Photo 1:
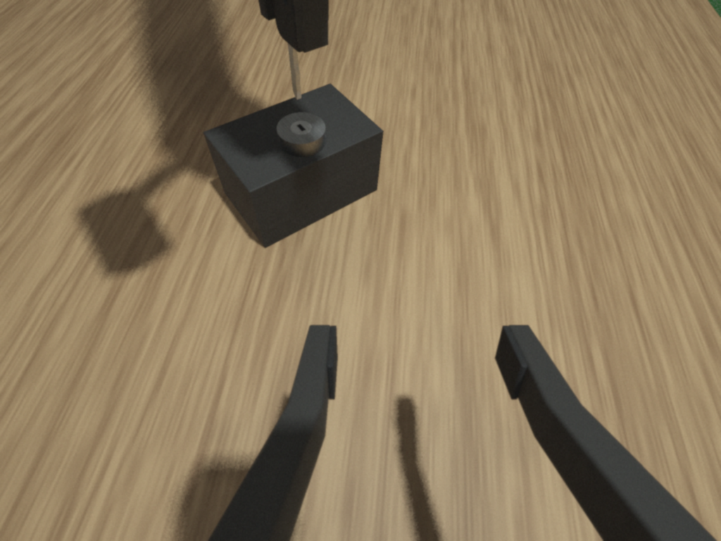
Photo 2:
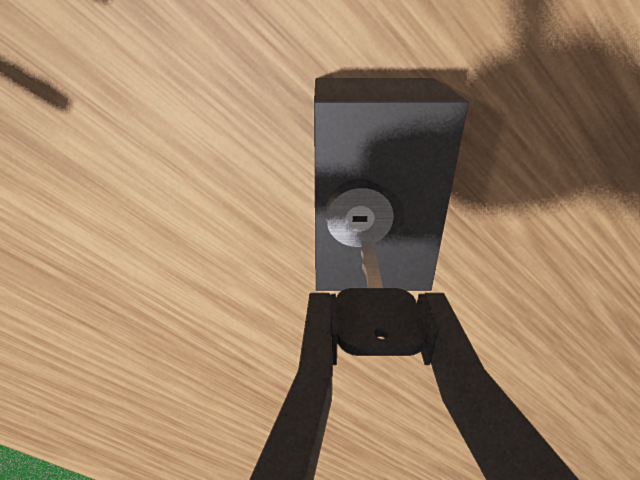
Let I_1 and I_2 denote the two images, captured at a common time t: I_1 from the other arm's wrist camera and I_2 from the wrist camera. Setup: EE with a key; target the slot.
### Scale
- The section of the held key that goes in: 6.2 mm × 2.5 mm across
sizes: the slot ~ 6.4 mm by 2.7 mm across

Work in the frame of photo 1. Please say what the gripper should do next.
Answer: It's lined up and straight, so guide it straight in.
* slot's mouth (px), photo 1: (301, 127)
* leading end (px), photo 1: (298, 97)
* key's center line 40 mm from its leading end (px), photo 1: (290, 18)
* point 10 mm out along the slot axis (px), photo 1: (299, 112)
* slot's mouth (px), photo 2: (359, 219)
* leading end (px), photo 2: (364, 243)
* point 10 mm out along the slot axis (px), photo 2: (362, 231)
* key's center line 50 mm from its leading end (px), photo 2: (382, 343)
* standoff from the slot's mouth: 19 mm
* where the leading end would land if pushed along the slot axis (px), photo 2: (359, 219)
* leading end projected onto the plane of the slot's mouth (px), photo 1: (301, 127)
